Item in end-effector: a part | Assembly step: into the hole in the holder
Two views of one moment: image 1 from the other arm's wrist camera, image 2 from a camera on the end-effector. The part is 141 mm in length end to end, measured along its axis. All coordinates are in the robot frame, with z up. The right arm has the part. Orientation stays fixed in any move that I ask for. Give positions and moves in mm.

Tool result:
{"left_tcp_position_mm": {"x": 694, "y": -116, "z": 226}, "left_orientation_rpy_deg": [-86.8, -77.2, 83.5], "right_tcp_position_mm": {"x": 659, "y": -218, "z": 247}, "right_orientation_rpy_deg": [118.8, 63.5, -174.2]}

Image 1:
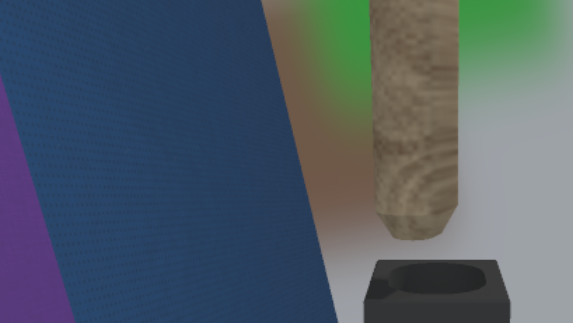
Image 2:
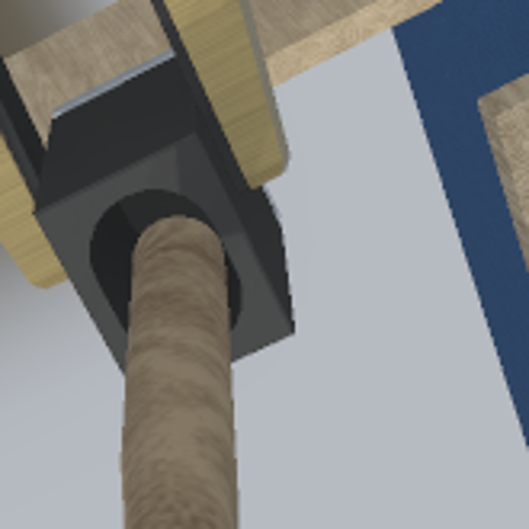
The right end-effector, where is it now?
{"x": 659, "y": -218, "z": 247}
